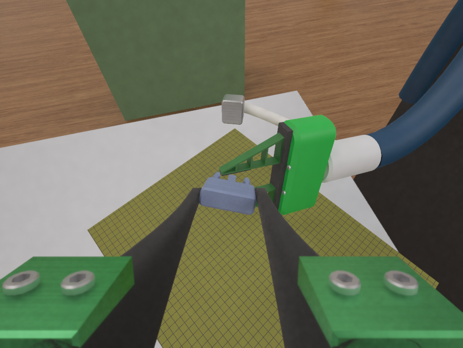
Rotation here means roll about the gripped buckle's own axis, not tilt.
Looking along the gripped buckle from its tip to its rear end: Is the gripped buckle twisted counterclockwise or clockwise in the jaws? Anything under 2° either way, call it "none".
Counterclockwise
